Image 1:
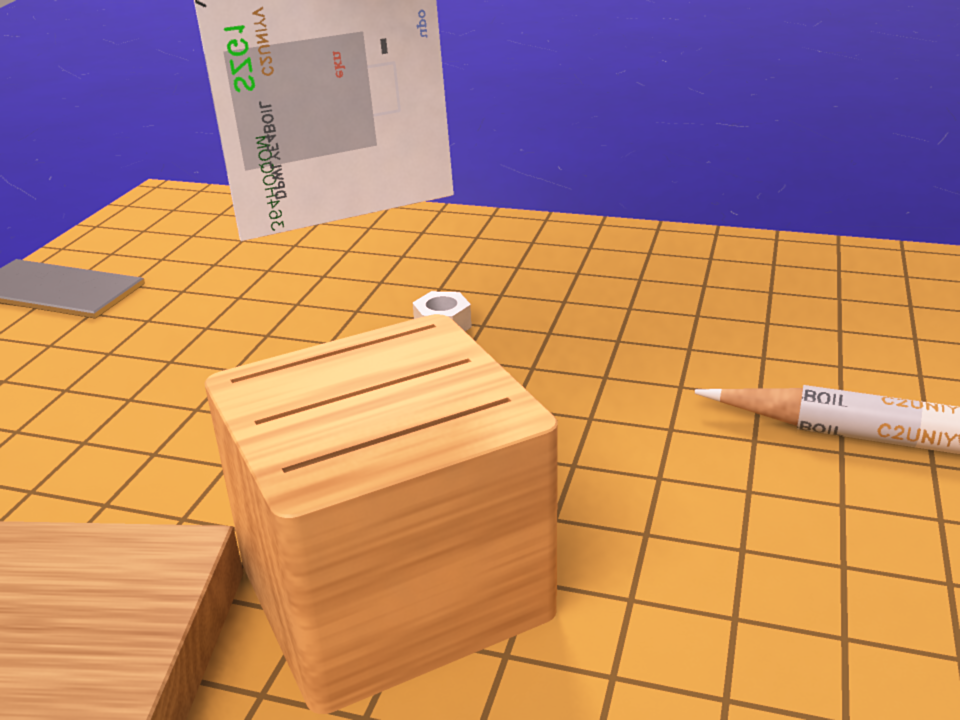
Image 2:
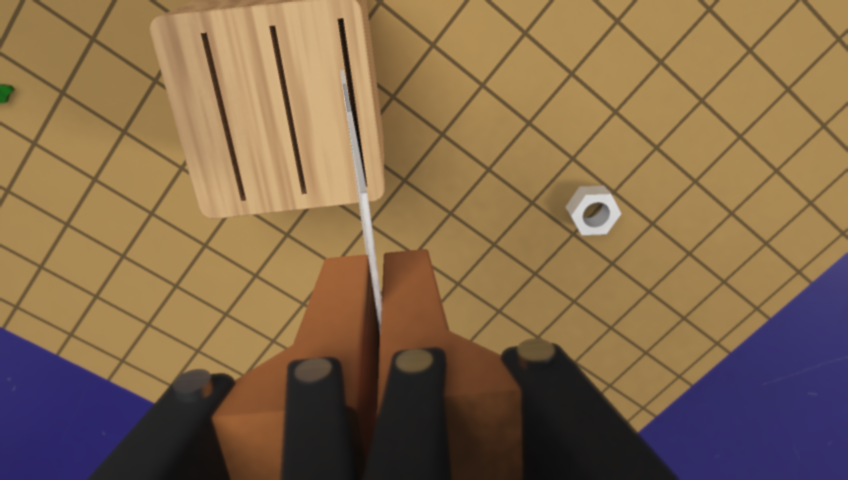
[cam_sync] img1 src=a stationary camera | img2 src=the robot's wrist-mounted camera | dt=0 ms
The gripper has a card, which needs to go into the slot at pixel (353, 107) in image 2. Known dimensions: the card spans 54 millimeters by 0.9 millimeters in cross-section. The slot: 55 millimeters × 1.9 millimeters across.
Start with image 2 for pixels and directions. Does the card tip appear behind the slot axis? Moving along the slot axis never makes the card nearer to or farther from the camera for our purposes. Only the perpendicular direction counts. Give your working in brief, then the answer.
Image 2: tip at (355, 168), slot at (353, 107)
Image 1: tip at (351, 217), slot at (337, 352)
Let g be the gap along the axis, d the offset away from image 2's camera, and s the offset to the right in image 2
s ≈ 2.6 mm
In image 2 it looks 16.2 mm out along the axis: 0.26 g + 0.97 d - 0.02 s = 16.2
In image 1 it looks 31.8 mm out along the axis: 0.87 g + 0.02 d + 0.5 s = 31.8
Solving: g = 34.9 mm, d = 7.4 mm
=> Yes

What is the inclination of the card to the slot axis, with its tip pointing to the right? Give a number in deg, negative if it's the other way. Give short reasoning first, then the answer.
Tip at (355, 168)
50 mm back along its center line: (368, 249)
If it were straight, that would be at (347, 251)
The difference has a component of 20.5 px to the right
At about 4.84 px/mm, that's 20.5 / 4.84 = 4.2 mm
Its back end leans asin(4.2 / 50) = 5° that way, so its tip points to the left
=> -5

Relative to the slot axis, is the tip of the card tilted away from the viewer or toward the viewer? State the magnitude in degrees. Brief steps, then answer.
Tip at (355, 168)
50 mm back along its center line: (368, 249)
If it were straight, that would be at (347, 251)
The difference has a component of 4.4 px toward the viewer
At about 4.28 px/mm, that's 4.4 / 4.28 = 1.0 mm
Its back end leans asin(1.0 / 50) = 1° that way, so its tip points away from the viewer
=> 1° away

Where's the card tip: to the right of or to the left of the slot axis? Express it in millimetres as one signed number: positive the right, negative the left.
2.6

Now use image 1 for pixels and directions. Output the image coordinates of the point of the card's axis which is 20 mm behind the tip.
(339, 134)

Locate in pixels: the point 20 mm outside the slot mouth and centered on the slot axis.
(328, 281)

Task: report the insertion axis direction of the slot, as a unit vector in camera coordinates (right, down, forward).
[0.03, 0.85, 0.52]

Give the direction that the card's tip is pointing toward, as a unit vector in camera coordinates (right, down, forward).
[0.07, 0.89, 0.45]

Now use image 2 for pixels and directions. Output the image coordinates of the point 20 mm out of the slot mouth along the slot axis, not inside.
(350, 125)

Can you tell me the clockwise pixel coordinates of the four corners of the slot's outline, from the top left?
(337, 20), (343, 19), (367, 185), (362, 186)

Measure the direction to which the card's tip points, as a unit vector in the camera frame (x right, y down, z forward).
[-0.15, -0.43, 0.89]

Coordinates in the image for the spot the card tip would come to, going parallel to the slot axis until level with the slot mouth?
(359, 131)

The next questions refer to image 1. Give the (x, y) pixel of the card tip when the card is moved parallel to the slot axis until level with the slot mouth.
(365, 343)
